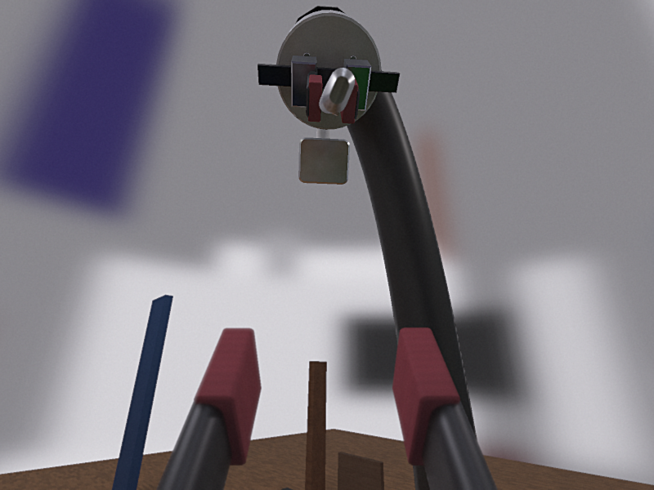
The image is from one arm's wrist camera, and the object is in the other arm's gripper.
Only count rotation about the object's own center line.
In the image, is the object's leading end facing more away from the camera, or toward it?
Toward
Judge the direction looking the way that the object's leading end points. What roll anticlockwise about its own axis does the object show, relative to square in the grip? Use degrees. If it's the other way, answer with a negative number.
+21
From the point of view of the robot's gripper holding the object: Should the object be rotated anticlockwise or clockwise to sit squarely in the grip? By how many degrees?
Clockwise, 21 deg
